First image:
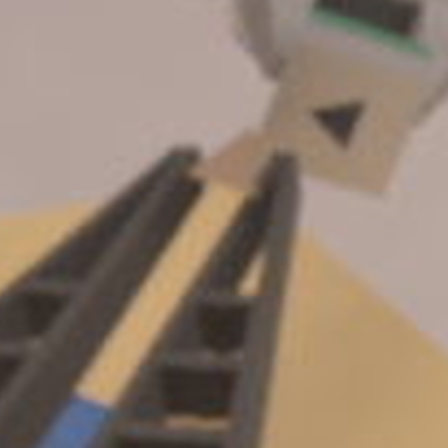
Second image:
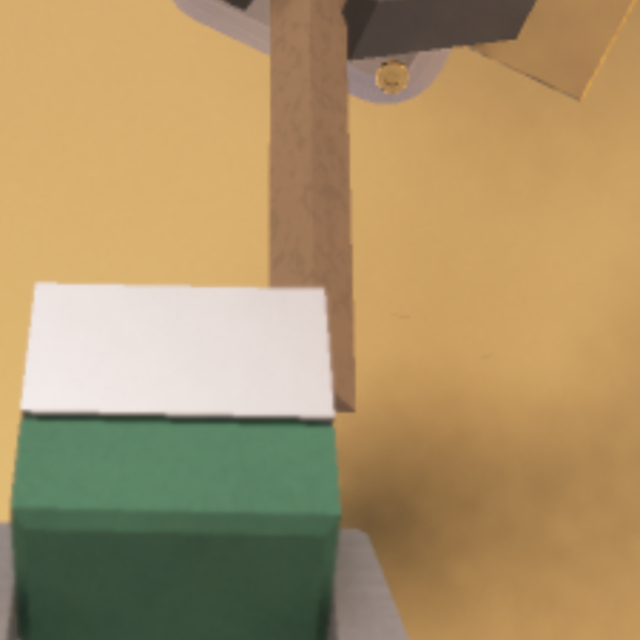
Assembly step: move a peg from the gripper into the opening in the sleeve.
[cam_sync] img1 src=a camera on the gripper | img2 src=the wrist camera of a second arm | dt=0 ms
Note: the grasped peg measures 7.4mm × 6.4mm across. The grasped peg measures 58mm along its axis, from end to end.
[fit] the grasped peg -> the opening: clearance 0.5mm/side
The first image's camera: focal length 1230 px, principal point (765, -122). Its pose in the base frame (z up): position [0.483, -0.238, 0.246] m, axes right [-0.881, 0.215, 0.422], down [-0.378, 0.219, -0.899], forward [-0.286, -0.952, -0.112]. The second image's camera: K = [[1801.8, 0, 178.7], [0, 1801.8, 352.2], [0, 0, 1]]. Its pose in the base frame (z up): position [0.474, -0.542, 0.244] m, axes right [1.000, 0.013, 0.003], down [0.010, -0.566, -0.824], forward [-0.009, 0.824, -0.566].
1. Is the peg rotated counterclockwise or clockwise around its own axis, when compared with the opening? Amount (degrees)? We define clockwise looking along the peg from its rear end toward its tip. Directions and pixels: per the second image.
counterclockwise, 27 deg

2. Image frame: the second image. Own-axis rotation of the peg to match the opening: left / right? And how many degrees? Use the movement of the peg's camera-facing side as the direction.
left, 27 deg

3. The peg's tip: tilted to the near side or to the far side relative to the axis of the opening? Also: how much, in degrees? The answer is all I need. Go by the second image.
far side, 19 deg

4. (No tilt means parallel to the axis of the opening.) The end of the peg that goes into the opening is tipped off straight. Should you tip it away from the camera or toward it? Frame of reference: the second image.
toward

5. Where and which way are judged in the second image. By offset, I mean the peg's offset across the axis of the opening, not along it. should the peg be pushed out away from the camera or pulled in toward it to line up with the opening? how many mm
pulled in toward the camera, 8 mm

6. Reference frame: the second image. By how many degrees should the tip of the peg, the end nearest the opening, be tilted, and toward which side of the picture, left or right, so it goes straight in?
2° to the right

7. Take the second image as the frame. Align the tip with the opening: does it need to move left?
yes

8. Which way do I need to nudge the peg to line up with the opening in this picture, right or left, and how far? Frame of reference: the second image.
Left, 11 mm
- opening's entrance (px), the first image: (340, 120)
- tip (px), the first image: (243, 157)
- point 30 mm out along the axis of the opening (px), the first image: (324, 189)
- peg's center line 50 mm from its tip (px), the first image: (232, 164)
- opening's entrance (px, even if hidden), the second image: (177, 386)
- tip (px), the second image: (313, 399)
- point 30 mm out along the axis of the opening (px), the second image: (182, 163)
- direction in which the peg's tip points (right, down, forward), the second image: [-0.03, 0.86, -0.50]
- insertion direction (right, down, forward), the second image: [-0.01, 0.66, -0.75]
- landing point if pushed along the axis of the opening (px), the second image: (316, 457)
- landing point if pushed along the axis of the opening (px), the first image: (249, 142)

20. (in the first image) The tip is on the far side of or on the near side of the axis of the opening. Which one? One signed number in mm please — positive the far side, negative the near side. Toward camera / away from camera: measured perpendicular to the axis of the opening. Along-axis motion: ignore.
7

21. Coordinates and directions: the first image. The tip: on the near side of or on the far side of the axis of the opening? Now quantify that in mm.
far side, 7 mm
